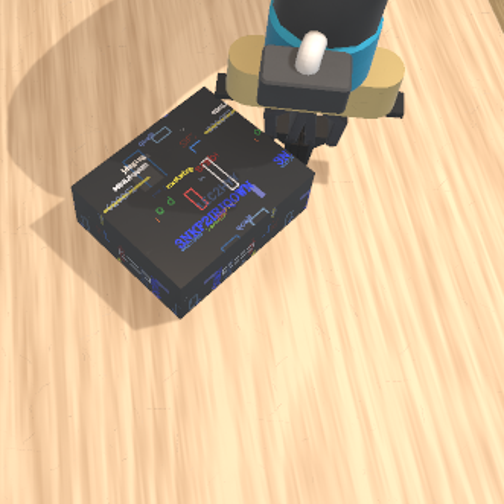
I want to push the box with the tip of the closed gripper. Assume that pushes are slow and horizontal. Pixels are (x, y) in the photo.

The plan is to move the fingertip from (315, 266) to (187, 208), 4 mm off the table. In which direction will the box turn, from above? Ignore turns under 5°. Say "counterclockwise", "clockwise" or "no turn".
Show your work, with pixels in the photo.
In the photo, it goes mostly left.
The center of mass is at (192, 197). Projected to the push's height, it's at (192, 211).
The push's line passes through the center of mass.
Pushing left, through the center of mass, slides it with almost no turn.
Answer: no turn
